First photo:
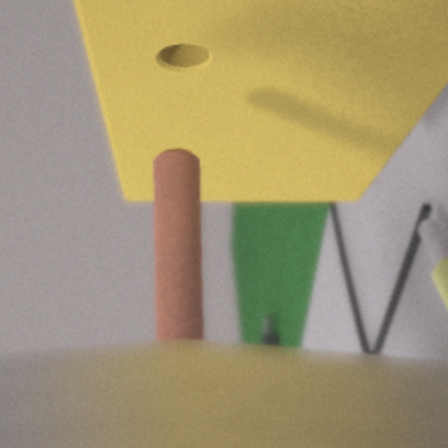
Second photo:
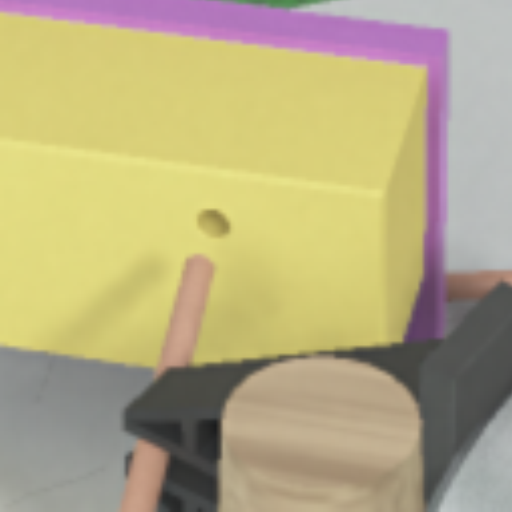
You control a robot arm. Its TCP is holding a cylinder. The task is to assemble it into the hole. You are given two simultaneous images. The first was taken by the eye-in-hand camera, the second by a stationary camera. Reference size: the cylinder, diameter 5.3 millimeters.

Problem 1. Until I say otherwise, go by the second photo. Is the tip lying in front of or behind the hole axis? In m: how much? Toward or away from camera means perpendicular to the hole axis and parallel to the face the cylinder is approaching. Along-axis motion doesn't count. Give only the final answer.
In front, 0.0011 m

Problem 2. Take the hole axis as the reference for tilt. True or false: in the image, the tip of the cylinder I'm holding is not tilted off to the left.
False

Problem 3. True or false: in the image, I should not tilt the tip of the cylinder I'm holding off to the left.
True
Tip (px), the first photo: [176, 156]
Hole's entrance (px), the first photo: [184, 58]
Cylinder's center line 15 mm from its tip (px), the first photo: [179, 284]
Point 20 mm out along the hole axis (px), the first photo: [184, 228]
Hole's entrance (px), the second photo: [212, 225]
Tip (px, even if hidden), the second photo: [200, 264]
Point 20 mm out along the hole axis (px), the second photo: [183, 298]
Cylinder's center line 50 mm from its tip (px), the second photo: [147, 470]
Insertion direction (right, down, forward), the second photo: [0.24, -0.43, 0.87]
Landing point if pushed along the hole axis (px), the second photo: [217, 221]
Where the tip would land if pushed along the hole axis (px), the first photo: [176, 55]

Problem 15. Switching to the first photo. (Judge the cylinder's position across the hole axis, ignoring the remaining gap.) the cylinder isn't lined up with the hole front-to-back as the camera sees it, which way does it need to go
back, away from the camera

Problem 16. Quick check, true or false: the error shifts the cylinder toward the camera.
True
